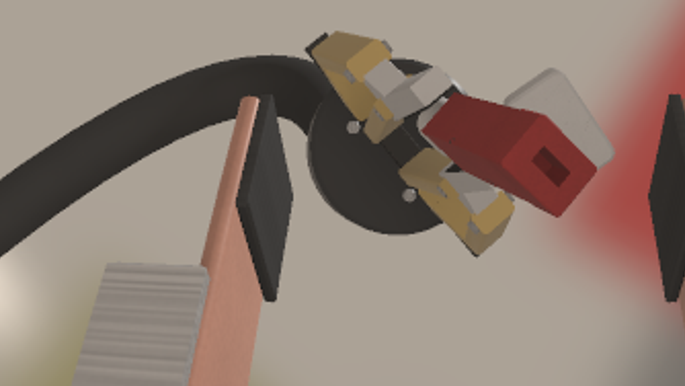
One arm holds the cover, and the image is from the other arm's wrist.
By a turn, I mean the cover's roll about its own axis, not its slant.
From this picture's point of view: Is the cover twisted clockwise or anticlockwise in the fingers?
anticlockwise
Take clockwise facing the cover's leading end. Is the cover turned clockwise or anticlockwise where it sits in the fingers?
anticlockwise
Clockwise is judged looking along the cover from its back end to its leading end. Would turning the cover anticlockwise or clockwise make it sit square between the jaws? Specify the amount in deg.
anticlockwise, 9.5°
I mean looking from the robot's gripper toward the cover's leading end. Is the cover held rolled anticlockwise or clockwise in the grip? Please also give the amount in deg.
clockwise, 9.5°
